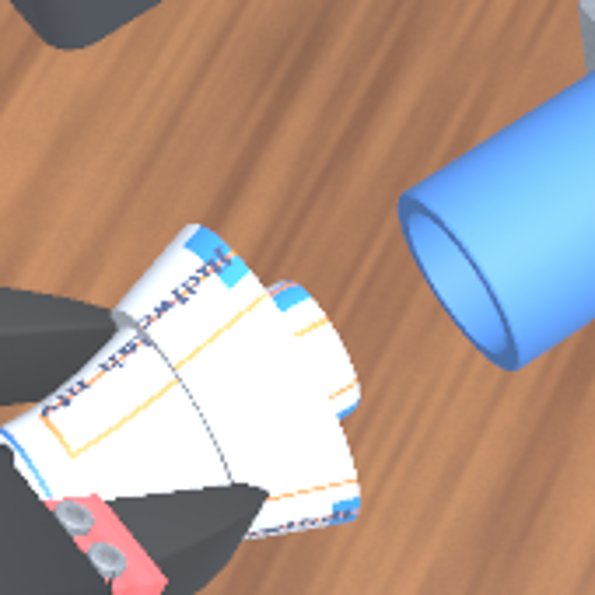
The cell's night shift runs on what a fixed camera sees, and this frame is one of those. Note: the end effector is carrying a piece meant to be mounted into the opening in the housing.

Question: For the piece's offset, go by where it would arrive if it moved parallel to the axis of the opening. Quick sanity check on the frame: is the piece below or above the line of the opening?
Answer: Above
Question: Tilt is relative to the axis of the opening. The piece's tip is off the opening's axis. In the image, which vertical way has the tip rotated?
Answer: Down
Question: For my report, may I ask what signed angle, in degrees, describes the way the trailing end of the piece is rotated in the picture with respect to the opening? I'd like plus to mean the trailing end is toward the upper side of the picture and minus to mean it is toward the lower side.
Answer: +4°
